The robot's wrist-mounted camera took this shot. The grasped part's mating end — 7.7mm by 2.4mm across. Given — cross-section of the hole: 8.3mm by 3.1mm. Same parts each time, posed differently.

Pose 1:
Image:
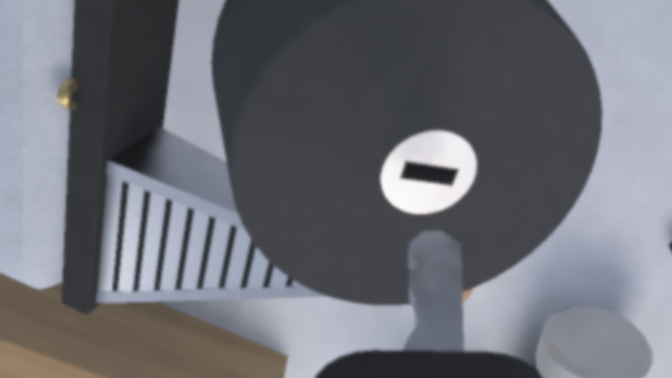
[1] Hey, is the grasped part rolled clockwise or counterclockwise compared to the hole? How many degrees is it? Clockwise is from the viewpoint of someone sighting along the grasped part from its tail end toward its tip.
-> 17.3° counterclockwise
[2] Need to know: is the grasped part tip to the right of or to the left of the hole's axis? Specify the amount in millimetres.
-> 3 mm left
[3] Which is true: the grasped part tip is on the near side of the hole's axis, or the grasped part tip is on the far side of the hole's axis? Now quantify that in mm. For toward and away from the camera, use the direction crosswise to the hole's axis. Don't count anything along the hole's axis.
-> 4 mm to the far side
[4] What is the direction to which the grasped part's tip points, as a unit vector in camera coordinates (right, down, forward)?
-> [-0.03, -0.65, 0.76]

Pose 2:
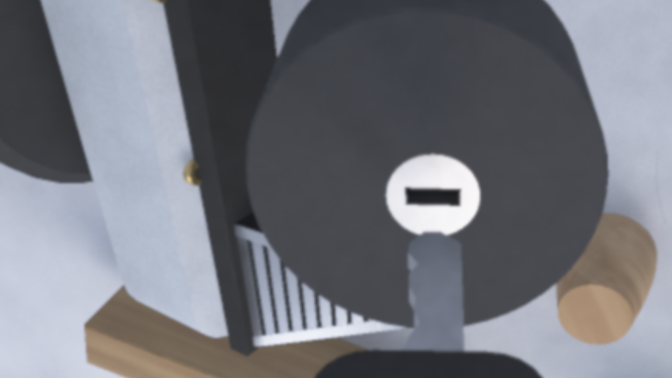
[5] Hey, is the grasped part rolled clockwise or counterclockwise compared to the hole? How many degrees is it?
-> 0.0°
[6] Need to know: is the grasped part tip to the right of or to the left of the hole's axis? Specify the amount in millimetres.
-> 0 mm
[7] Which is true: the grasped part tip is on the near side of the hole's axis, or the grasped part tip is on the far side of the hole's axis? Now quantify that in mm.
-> 0 mm
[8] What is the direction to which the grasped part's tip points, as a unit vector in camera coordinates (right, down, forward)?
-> [-0.03, -0.65, 0.76]

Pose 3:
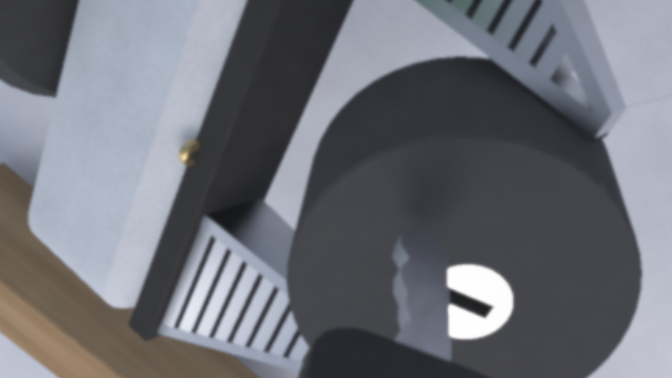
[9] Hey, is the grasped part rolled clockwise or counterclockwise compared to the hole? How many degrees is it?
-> 0.5° counterclockwise
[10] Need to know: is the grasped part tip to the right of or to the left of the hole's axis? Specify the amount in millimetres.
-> 7 mm left
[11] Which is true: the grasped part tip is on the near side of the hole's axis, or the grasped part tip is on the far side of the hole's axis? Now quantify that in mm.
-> 14 mm to the near side
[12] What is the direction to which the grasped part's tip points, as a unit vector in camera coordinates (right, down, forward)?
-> [-0.04, -0.65, 0.76]

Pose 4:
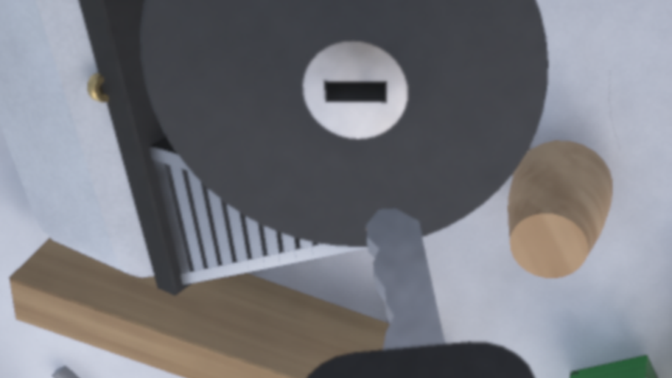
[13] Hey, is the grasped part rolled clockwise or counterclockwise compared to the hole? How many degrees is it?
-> 0.0°
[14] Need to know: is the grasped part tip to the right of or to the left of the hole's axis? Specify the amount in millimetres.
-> 5 mm right
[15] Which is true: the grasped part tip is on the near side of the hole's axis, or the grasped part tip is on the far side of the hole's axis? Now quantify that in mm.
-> 12 mm to the far side
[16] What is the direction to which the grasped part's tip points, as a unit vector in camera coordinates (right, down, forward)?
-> [-0.18, -0.72, 0.67]

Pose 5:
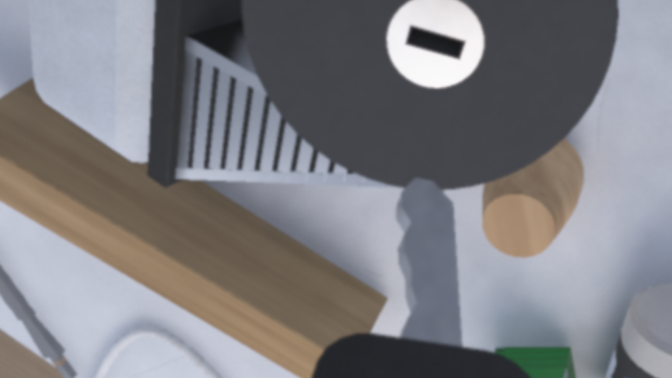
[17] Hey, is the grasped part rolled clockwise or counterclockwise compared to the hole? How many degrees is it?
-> 1.7° clockwise
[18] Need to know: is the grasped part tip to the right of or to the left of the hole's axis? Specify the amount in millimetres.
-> 2 mm left
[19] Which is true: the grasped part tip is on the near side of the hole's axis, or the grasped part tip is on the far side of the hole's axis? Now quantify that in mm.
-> 8 mm to the far side
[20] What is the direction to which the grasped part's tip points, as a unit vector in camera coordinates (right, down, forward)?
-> [-0.06, -0.83, 0.56]

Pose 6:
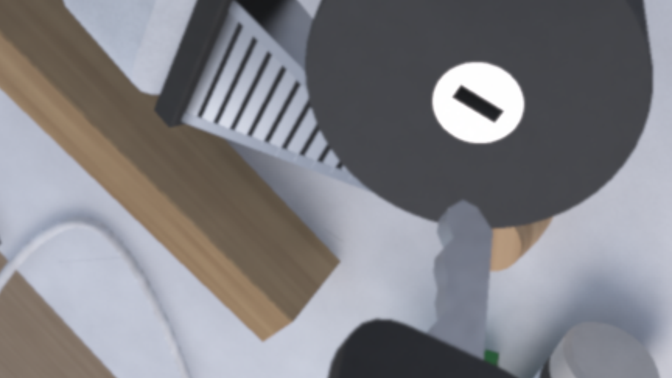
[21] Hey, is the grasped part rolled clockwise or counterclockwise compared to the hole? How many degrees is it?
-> 0.0°
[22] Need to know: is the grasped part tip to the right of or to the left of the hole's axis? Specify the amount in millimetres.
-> 0 mm
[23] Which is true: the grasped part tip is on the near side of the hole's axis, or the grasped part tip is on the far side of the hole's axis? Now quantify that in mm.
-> 0 mm
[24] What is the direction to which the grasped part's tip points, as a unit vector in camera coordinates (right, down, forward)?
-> [0.06, -0.75, 0.66]

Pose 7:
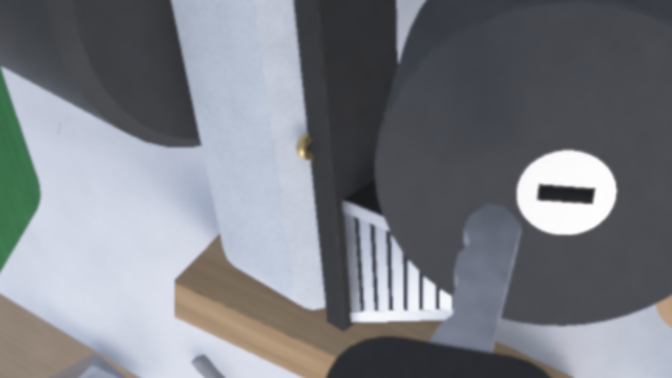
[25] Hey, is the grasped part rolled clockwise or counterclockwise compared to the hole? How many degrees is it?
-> 0.1° counterclockwise
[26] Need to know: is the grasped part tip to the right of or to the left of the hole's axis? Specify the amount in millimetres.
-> 10 mm left
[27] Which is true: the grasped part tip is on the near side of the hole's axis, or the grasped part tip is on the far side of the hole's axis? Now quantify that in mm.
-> 2 mm to the near side
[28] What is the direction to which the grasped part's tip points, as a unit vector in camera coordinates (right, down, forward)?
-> [0.19, -0.74, 0.65]
